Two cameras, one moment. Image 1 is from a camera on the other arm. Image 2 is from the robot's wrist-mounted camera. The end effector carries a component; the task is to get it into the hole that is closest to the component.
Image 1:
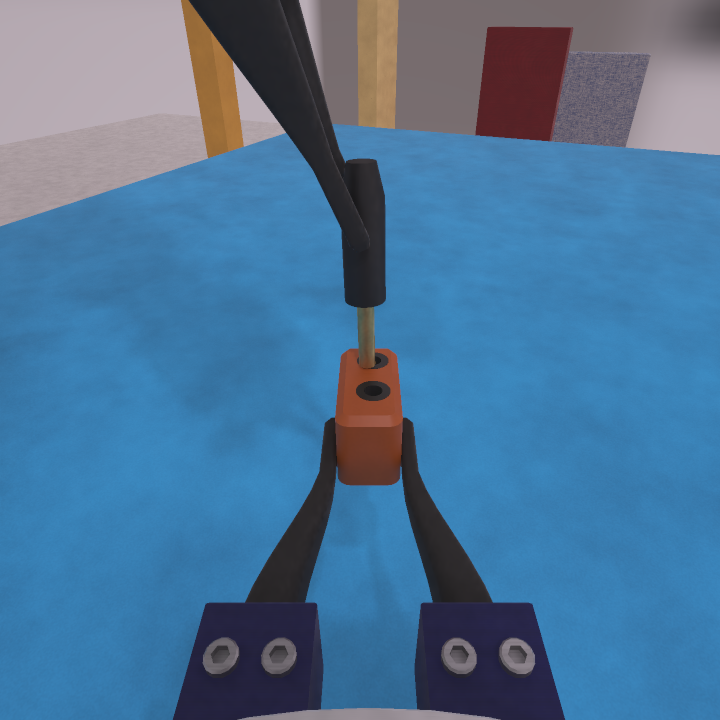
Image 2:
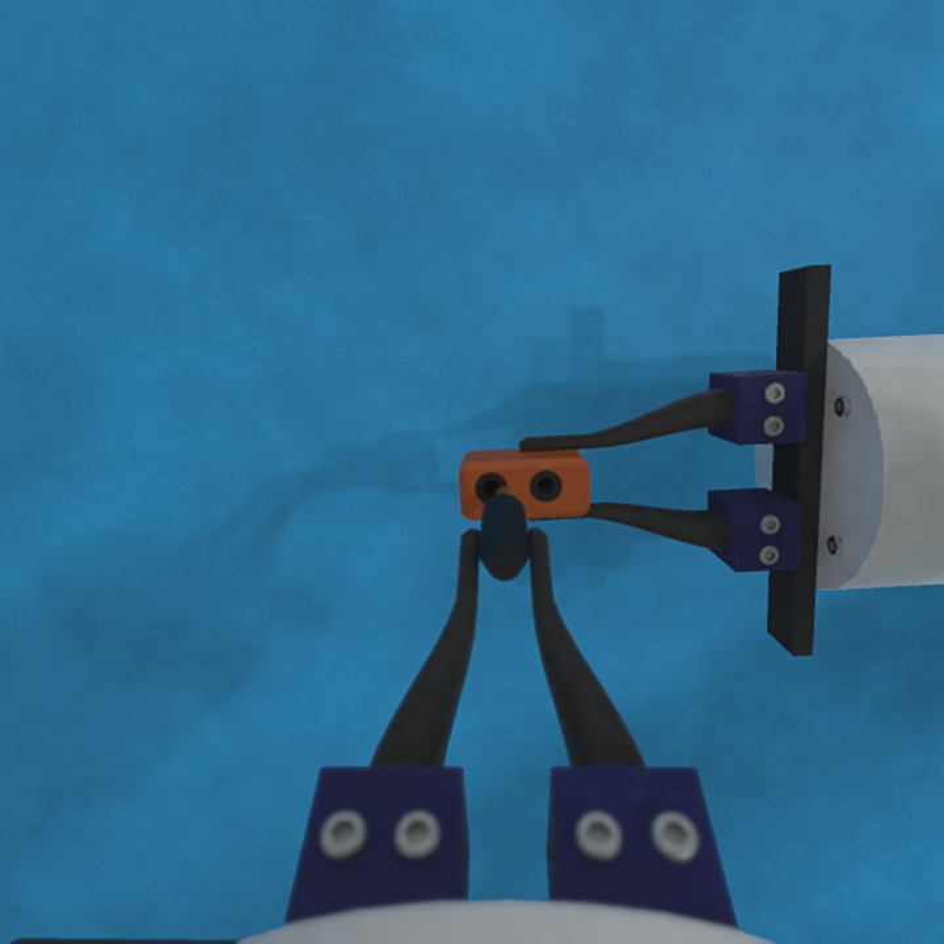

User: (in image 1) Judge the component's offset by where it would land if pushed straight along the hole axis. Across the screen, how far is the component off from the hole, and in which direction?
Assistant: 1.4 mm to the left

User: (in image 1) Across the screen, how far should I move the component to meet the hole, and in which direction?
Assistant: 1.4 mm to the right

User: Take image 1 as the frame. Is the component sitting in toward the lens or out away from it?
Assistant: in

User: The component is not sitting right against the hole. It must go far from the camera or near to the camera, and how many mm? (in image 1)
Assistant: Far from the camera, by 2.9 mm.

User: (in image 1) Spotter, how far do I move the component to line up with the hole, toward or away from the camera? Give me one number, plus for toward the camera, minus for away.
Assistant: -2.9 mm
